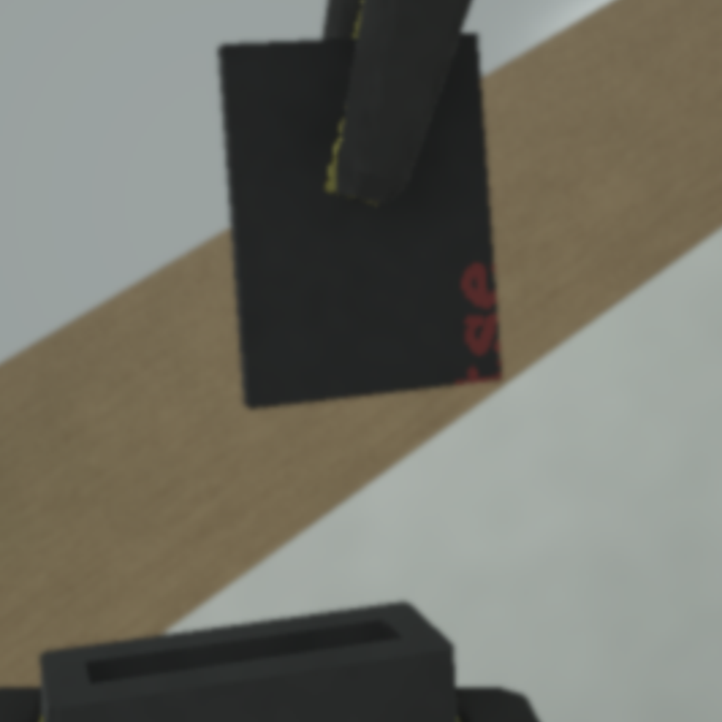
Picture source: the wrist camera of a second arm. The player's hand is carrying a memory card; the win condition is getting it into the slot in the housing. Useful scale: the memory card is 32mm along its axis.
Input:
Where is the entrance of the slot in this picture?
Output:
[244, 649]

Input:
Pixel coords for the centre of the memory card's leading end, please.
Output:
[375, 393]

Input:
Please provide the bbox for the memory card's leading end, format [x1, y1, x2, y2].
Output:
[243, 377, 502, 410]

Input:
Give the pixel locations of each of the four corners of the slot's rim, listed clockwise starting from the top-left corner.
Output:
[84, 661], [384, 619], [402, 638], [90, 683]

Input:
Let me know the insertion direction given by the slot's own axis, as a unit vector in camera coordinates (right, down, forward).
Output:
[0.05, 1.00, 0.04]

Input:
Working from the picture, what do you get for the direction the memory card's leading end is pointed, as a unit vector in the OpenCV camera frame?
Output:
[0.07, 1.00, 0.01]

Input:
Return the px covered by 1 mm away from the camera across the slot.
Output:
4.9

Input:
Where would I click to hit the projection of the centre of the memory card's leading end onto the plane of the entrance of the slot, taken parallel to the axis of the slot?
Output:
[384, 605]

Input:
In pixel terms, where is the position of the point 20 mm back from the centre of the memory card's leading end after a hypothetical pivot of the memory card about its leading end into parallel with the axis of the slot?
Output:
[365, 171]

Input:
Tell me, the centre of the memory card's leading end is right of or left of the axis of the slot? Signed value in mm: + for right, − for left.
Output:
+12

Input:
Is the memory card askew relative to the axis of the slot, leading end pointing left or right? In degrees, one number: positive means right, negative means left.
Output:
+2

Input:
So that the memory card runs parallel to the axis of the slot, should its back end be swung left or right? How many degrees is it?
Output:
right, 2 degrees

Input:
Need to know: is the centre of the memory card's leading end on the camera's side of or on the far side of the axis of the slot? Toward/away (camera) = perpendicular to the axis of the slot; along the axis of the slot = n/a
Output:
far side

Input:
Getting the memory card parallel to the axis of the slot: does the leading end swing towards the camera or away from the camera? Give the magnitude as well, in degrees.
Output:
away, 1 degree

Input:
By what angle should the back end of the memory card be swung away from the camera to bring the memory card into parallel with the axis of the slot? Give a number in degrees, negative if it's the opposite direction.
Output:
-1
